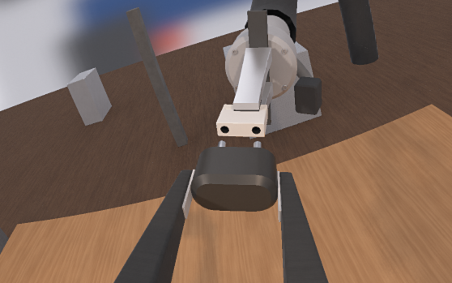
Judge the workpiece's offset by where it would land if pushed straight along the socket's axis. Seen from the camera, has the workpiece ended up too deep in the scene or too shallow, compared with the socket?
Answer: Too shallow
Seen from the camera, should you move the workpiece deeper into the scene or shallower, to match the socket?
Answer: Deeper
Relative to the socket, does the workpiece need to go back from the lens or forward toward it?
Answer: Back from the lens, 4.6 mm.
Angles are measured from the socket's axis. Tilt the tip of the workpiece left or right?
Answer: Right
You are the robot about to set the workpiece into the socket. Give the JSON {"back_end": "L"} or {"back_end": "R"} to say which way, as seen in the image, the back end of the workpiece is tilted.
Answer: {"back_end": "R"}
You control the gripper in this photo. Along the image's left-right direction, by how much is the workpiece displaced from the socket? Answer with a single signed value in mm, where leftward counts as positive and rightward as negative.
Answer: -1.9 mm
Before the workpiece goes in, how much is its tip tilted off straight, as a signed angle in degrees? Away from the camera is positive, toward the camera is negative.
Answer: +2°
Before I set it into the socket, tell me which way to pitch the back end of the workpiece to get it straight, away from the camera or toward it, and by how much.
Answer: Away from the camera by 2°
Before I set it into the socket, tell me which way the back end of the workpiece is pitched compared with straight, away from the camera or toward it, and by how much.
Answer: Toward the camera by 2°
